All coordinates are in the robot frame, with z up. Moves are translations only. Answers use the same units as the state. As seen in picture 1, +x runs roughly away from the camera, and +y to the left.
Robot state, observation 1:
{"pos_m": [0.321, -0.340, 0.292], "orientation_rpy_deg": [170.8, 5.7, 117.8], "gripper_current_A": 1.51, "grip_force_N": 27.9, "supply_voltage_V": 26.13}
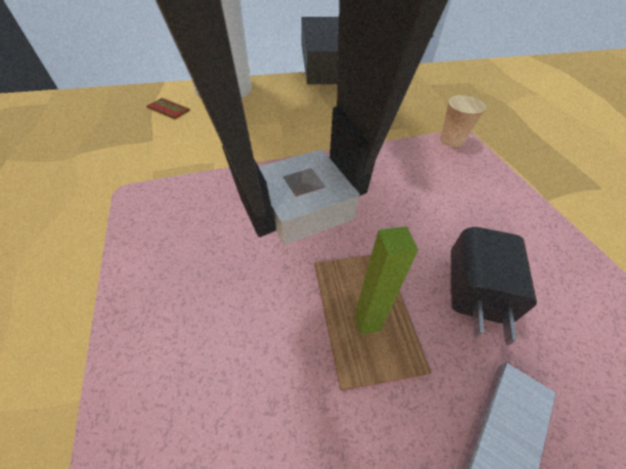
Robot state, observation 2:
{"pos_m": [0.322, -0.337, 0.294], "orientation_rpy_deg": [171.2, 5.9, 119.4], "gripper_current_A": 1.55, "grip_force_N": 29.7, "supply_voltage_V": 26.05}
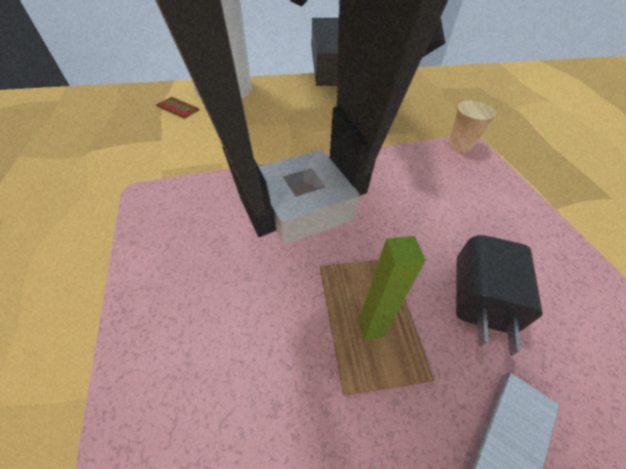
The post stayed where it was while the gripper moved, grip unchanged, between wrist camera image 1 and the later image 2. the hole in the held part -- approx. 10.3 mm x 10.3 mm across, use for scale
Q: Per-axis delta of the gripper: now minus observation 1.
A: [0.001, 0.003, 0.002]
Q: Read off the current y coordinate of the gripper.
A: -0.337
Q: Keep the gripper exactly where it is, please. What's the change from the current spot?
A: [0.000, 0.000, 0.000]
